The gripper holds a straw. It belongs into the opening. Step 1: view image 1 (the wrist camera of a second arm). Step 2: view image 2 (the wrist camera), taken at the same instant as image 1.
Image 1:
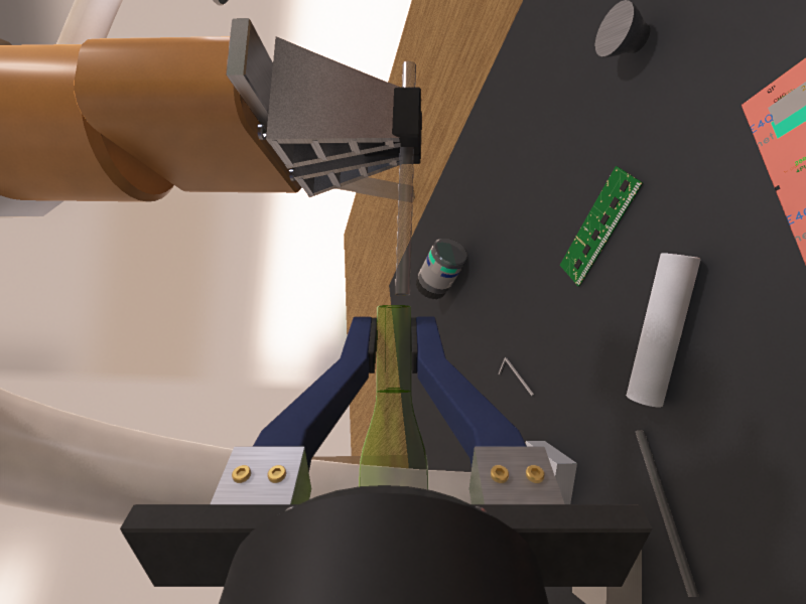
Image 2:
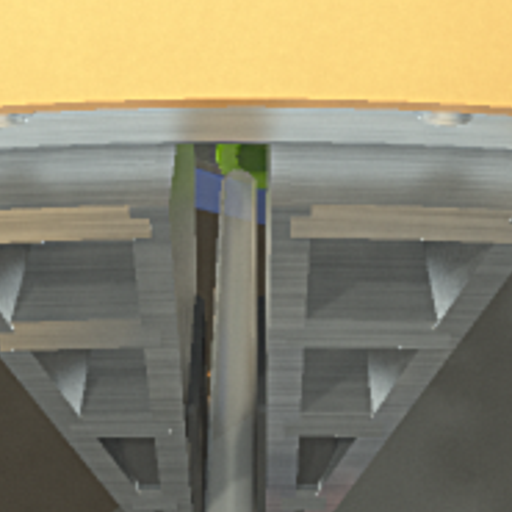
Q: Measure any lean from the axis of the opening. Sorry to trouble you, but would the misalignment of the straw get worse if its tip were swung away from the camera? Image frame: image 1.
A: No
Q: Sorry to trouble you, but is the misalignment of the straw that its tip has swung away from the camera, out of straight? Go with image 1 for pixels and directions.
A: No
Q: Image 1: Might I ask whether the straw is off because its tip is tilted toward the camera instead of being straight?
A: Yes
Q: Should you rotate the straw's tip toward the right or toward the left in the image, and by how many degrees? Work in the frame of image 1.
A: Toward the right, 2°
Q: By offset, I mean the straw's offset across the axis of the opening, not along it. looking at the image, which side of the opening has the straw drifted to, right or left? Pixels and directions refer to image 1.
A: right
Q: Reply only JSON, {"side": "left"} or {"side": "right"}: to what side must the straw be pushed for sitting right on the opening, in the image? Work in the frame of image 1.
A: {"side": "left"}
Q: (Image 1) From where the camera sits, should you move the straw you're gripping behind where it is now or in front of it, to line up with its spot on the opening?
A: Behind
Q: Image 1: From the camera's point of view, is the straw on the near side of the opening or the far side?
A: The near side.
